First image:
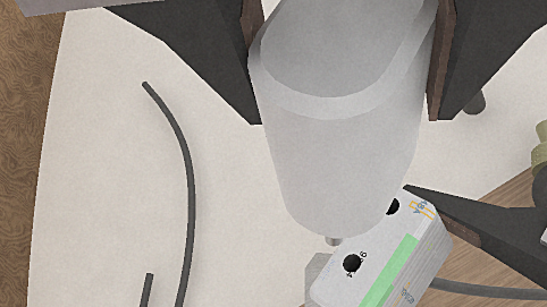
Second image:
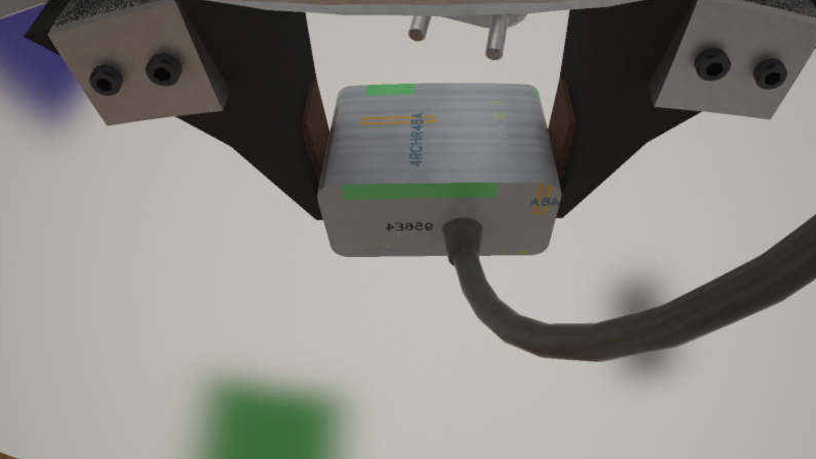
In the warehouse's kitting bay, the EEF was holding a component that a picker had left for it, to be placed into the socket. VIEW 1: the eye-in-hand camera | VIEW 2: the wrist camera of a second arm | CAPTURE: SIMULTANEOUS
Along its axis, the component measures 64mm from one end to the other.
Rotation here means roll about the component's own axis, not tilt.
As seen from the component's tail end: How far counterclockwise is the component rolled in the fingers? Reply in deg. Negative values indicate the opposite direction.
-26
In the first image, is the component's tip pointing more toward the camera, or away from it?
Away
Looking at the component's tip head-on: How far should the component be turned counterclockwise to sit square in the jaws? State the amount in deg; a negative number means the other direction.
-26
